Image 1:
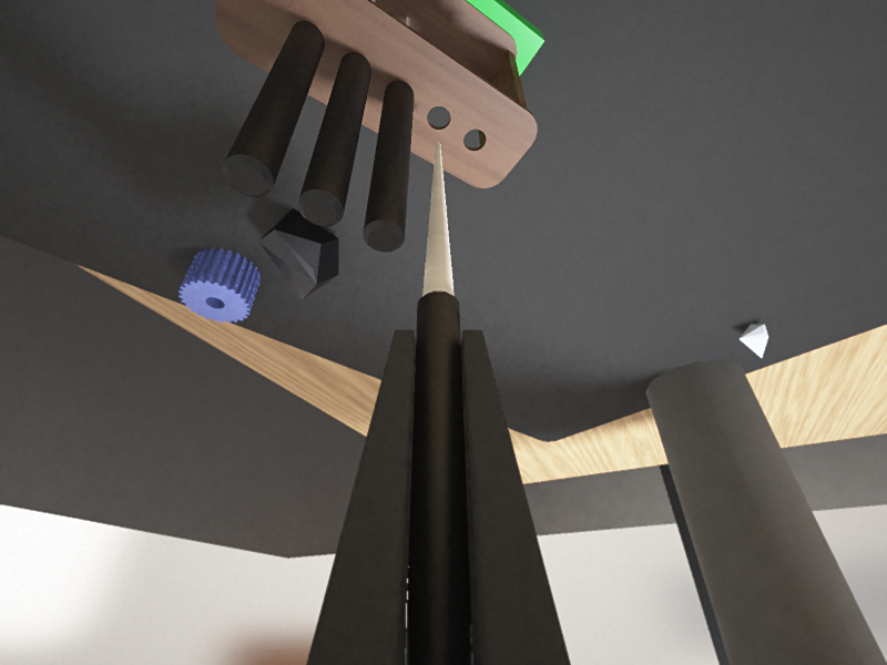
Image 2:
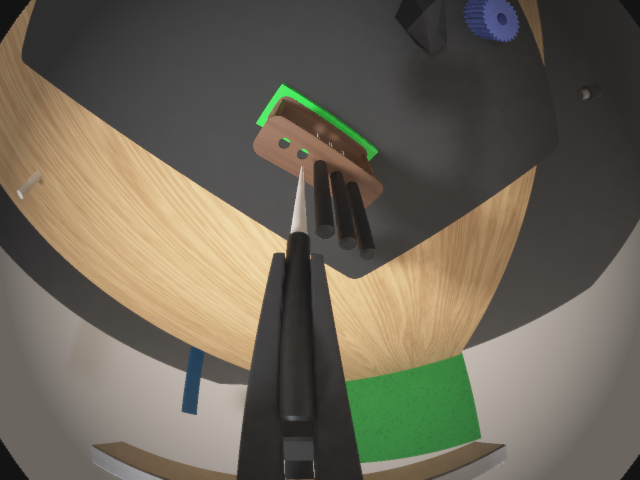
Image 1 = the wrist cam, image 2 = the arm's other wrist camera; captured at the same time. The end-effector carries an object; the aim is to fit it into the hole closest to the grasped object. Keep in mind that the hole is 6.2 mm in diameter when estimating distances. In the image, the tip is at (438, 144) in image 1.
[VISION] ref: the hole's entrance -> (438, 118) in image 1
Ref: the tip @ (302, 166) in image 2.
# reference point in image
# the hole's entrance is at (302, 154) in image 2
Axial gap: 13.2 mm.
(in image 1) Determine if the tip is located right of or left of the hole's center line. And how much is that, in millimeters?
0 mm
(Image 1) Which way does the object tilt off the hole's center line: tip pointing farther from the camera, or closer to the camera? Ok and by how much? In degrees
closer, 1°
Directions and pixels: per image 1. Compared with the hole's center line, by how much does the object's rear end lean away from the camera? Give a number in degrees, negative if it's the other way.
1
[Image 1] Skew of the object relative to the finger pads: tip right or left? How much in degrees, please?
0°
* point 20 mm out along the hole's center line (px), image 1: (438, 162)
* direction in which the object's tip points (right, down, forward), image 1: [0.00, -0.83, 0.56]
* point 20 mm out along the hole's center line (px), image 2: (301, 172)
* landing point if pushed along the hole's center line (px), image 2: (302, 155)
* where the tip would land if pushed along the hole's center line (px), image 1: (438, 116)
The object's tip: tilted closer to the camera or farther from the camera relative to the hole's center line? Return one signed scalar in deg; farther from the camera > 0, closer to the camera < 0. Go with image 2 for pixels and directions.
1
